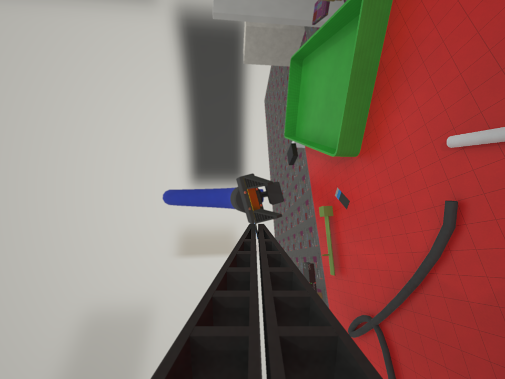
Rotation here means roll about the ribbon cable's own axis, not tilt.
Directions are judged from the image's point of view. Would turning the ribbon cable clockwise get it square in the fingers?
Yes
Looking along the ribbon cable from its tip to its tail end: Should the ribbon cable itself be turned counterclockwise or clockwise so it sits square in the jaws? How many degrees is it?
Counterclockwise, 12°
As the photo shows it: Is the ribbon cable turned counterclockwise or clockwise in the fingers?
Counterclockwise
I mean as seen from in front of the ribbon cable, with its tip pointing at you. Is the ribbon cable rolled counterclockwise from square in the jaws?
No
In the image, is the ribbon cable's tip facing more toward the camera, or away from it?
Away
